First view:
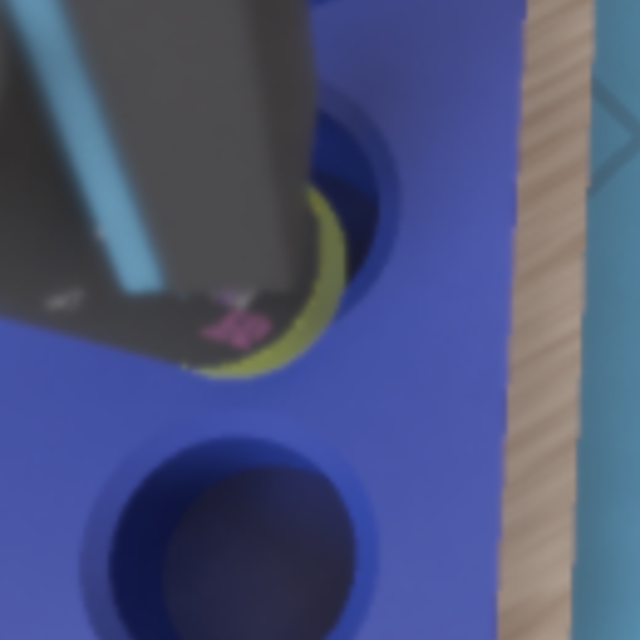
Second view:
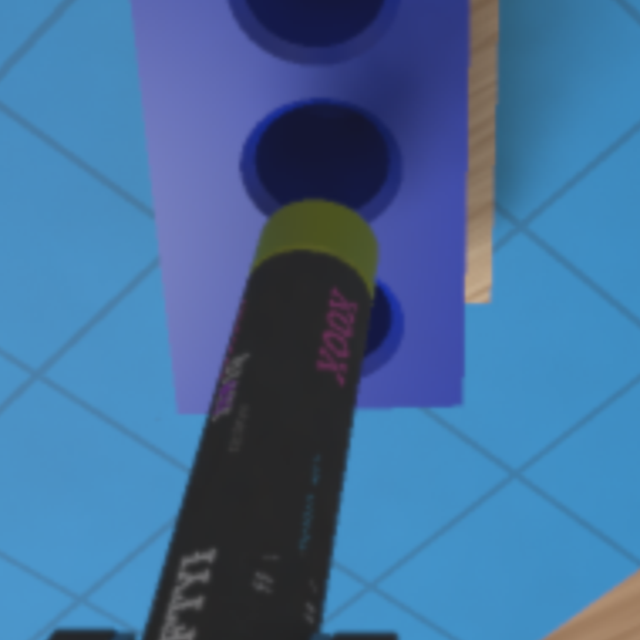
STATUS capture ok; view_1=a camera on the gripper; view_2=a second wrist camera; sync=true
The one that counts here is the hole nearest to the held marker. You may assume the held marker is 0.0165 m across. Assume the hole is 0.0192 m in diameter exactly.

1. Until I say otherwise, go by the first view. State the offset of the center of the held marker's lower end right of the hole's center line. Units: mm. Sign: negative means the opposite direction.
-0.1
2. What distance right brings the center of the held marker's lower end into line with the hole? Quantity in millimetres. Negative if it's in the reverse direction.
0.1
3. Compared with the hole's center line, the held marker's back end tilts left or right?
Left
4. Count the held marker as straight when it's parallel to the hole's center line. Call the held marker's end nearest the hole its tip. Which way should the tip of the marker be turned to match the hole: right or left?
Left
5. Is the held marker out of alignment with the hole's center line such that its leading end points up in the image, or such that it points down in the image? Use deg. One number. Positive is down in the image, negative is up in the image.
-3
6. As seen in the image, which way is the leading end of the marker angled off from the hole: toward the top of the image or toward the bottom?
top
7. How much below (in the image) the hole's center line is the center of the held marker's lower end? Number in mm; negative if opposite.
6.6
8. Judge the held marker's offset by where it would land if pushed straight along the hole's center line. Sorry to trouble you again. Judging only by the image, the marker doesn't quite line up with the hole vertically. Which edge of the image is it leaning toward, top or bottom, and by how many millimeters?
Bottom, 6.6 mm
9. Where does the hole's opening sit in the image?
[258, 204]
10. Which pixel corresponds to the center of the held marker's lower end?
[240, 269]
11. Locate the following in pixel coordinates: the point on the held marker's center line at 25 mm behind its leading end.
[160, 228]
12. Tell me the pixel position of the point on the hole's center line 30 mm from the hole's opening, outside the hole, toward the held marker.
[210, 119]
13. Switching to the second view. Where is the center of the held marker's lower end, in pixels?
[320, 244]
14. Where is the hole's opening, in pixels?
[321, 168]
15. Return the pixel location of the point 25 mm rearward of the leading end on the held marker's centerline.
[289, 381]
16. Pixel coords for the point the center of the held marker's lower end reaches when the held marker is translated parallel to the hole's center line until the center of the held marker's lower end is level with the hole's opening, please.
[323, 208]
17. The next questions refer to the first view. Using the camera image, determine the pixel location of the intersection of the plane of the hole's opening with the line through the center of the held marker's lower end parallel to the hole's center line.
[252, 286]
